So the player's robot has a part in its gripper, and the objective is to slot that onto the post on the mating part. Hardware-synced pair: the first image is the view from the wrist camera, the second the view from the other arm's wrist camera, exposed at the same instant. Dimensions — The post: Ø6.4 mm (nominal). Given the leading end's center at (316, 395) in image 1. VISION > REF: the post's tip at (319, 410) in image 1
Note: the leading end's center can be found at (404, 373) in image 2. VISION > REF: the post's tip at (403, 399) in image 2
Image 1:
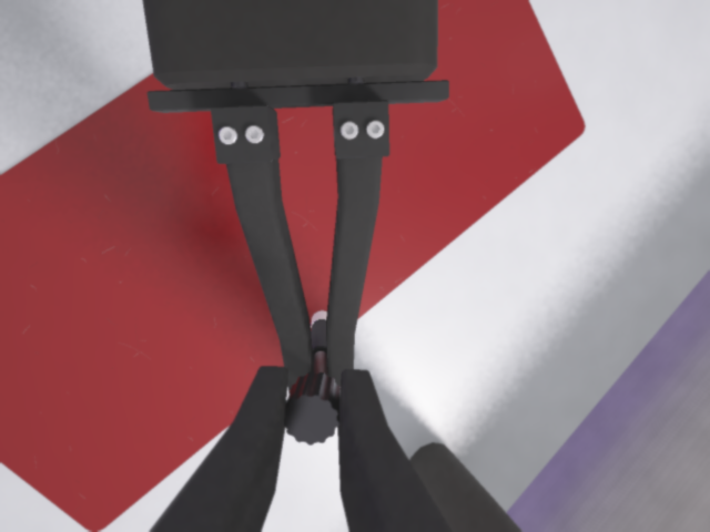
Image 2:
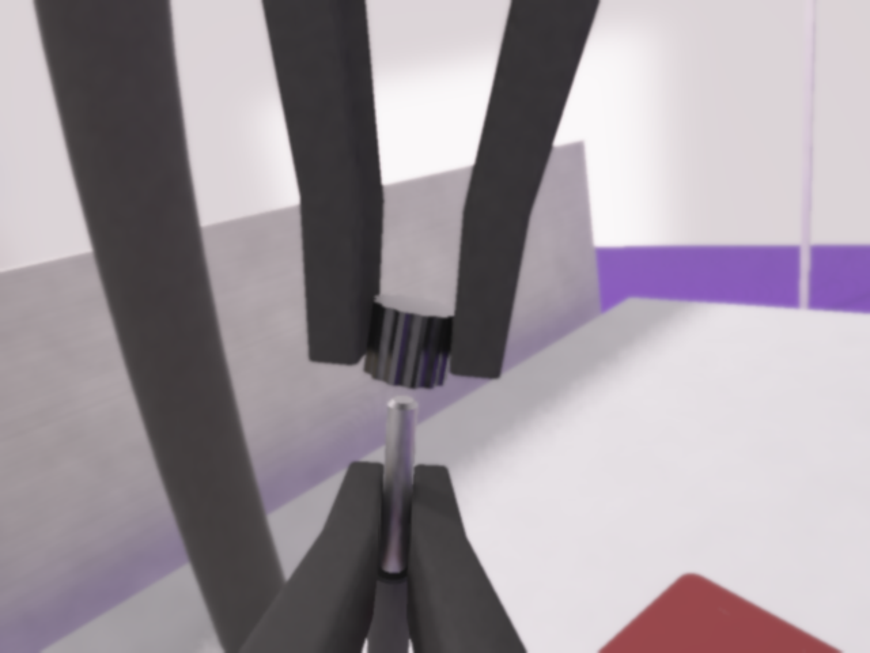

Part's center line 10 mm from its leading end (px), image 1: (311, 413)
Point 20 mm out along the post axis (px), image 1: (318, 448)
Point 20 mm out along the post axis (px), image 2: (408, 305)
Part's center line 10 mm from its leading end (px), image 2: (413, 321)
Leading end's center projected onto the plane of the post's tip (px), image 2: (402, 421)
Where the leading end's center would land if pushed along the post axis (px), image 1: (317, 380)

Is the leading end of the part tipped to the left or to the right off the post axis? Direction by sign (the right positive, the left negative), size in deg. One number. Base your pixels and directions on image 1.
6

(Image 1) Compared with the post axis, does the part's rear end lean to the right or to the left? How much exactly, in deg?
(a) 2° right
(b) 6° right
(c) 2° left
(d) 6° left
d

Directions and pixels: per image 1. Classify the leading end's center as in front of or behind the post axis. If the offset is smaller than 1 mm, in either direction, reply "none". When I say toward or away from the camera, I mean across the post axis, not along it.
In front

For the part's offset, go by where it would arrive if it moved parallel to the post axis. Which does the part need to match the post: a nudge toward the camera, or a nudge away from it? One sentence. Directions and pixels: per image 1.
It needs a nudge away from the camera.

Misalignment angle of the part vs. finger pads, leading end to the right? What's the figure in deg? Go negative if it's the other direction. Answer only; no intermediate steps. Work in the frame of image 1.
6
